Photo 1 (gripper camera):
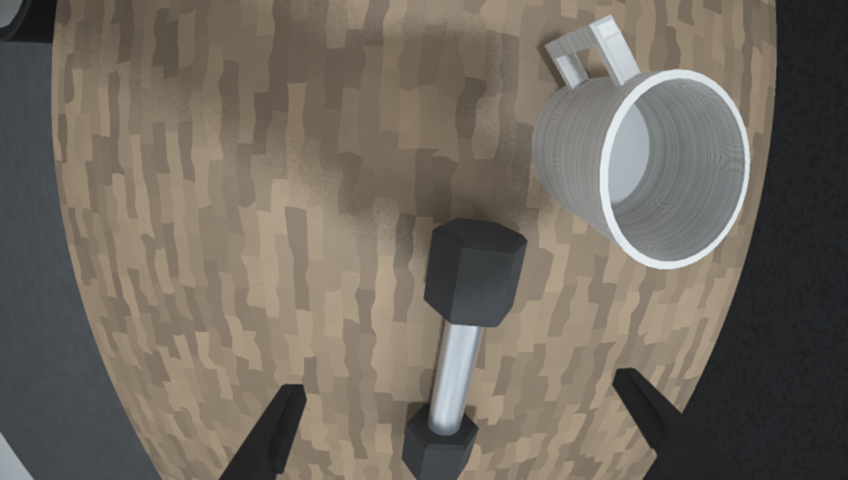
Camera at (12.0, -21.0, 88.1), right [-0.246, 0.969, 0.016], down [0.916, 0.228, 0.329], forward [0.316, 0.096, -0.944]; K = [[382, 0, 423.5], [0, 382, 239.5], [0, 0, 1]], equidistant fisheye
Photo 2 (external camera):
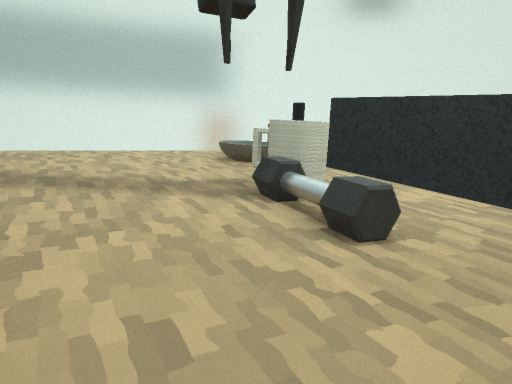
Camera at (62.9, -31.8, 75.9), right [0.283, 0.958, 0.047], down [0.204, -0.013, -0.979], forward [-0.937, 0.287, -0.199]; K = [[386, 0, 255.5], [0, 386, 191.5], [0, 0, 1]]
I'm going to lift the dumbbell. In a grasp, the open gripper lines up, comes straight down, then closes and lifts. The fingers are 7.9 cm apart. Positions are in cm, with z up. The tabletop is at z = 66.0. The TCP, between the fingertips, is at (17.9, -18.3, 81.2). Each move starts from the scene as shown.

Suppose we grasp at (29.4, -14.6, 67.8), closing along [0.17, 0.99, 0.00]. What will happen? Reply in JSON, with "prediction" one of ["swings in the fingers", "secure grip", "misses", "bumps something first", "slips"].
{"prediction": "swings in the fingers"}

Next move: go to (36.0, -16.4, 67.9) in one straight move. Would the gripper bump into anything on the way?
Yes.

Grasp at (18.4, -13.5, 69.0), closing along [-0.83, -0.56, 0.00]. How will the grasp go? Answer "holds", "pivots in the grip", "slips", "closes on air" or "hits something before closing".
slips

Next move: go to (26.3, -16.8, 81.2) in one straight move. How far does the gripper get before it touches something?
All the way

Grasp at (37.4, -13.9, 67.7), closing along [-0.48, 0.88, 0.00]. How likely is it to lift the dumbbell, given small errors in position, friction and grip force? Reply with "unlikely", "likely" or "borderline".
unlikely

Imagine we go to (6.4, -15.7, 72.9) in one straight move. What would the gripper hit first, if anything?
The mug

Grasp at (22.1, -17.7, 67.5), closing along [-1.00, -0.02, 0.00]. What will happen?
A finger hits the dumbbell on the way in.

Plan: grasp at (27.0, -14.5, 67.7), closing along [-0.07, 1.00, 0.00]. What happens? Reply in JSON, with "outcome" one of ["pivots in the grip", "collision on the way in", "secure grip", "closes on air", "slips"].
{"outcome": "secure grip"}
